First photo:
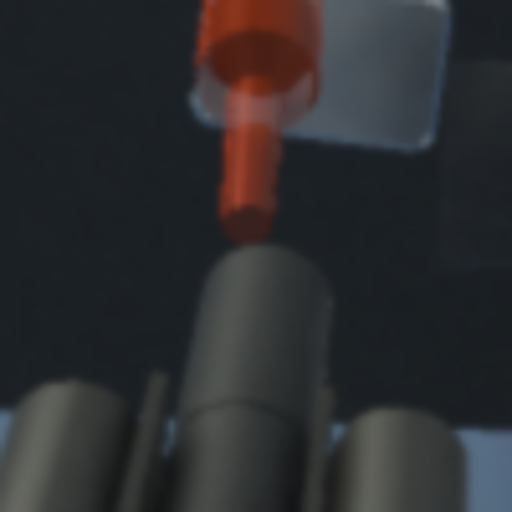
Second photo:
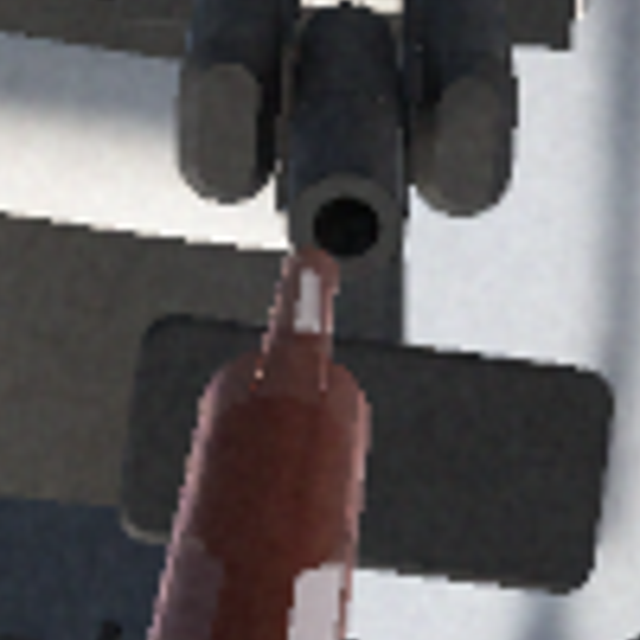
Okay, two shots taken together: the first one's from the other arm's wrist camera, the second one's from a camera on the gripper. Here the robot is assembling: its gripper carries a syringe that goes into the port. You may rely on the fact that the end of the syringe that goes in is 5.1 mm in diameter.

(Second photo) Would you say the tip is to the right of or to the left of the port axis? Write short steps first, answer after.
Tip at (309, 271), port at (346, 227)
Gap along the axis ≈ 11.9 mm
Pushed straight in, it lands at (312, 214)
Its miss has a component of 34.2 px left
Scale that way ≈ 12.3 px/mm
Offset = 34.2 / 12.3 = 2.8 mm
Answer: Left
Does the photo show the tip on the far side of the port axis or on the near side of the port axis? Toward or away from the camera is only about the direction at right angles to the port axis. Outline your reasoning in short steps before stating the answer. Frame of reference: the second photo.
Tip at (309, 271), port at (346, 227)
Gap along the axis ≈ 11.9 mm
Pushed straight in, it lands at (312, 214)
Its miss has a component of 12.3 px to the near side
Scale that way ≈ 11.43 px/mm
Offset = 12.3 / 11.43 = 1.1 mm
Answer: Near side
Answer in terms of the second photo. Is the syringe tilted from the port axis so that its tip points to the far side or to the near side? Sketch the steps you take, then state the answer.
Tip at (309, 271)
30 mm back along its center line: (275, 482)
If it were straight, that would be at (302, 449)
The difference has a component of 34.2 px to the far side
At about 13.66 px/mm, that's 34.2 / 13.66 = 2.5 mm
Its rear end leans asin(2.5 / 30) = 5° that way, so its tip points to the near side
Answer: Near side
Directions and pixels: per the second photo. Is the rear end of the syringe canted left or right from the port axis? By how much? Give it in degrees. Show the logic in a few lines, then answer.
Tip at (309, 271)
30 mm back along its center line: (275, 482)
If it were straight, that would be at (302, 449)
The difference has a component of 26.8 px left
At about 15.25 px/mm, that's 26.8 / 15.25 = 1.8 mm
Its rear end leans asin(1.8 / 30) = 3° that way, so its tip points right
Answer: Left, 3°
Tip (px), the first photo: (246, 224)
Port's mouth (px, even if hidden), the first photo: (267, 297)
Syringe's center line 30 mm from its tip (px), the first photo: (261, 37)
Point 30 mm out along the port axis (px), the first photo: (297, 113)
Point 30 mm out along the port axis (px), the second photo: (345, 386)
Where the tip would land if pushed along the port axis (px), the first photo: (231, 305)
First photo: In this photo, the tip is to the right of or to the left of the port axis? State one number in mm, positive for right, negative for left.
-2.7
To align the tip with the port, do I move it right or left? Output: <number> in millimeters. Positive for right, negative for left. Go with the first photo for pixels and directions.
2.7
